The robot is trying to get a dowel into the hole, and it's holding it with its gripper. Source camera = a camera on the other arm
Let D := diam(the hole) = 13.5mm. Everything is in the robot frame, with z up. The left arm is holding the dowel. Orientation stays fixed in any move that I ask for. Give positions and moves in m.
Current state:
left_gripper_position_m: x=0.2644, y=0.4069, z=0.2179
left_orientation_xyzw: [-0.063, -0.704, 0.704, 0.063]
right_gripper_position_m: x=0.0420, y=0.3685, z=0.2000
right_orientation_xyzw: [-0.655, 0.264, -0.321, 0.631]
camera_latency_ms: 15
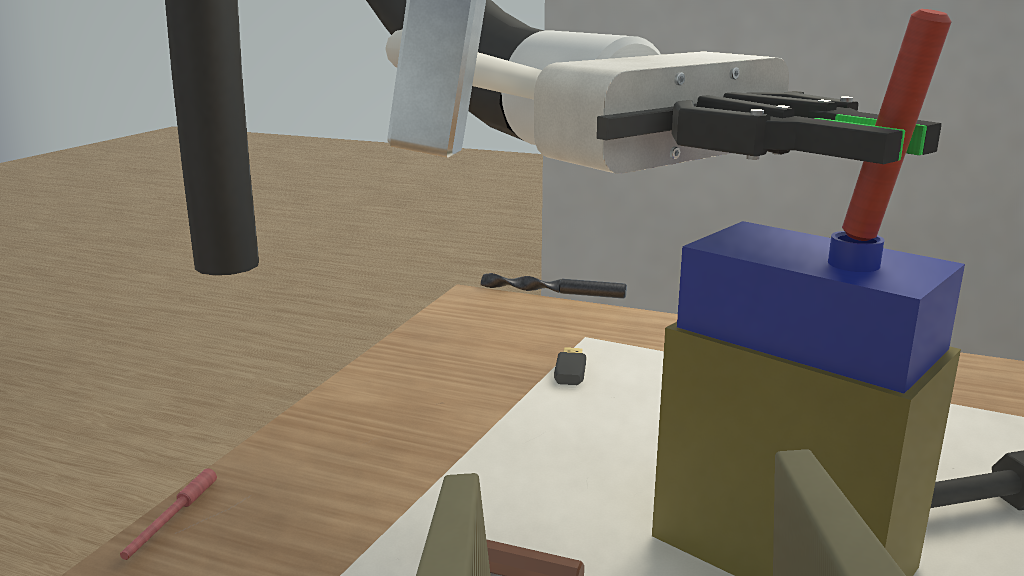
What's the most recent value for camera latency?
15 ms
